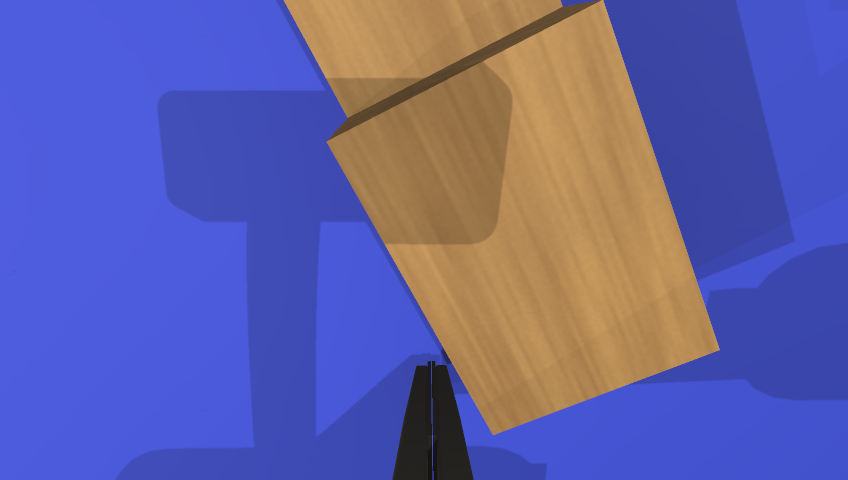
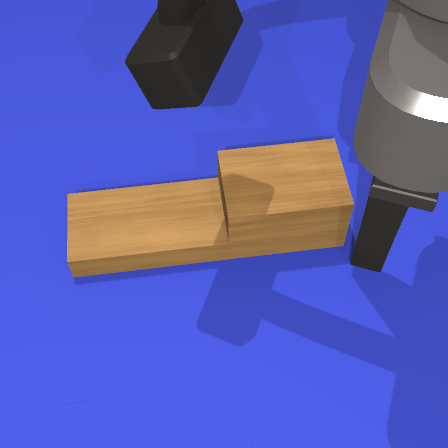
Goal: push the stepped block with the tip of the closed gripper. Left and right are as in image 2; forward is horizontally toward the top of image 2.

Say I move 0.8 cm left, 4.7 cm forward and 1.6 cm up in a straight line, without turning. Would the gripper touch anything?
Yes.
